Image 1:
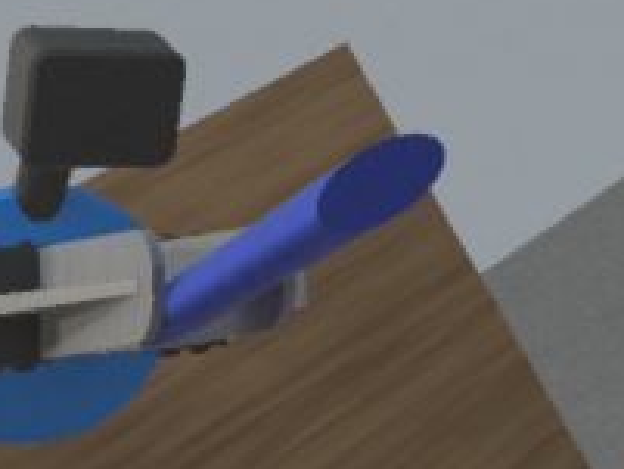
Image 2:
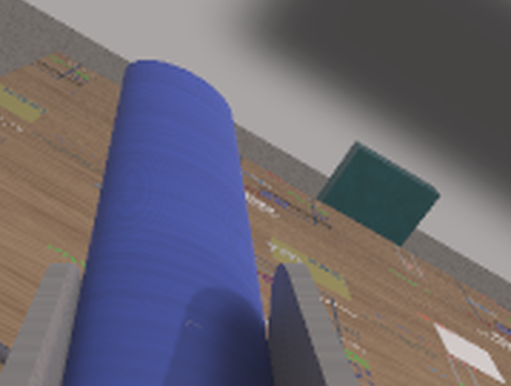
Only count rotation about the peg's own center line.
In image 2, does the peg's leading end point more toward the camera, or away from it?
away
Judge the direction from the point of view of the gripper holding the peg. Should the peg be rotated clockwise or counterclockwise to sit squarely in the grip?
counterclockwise
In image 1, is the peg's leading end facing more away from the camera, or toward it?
toward
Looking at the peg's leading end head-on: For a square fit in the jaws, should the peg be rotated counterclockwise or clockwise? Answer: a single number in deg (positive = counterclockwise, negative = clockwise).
-28
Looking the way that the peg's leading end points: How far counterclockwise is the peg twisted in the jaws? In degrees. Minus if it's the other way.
-28
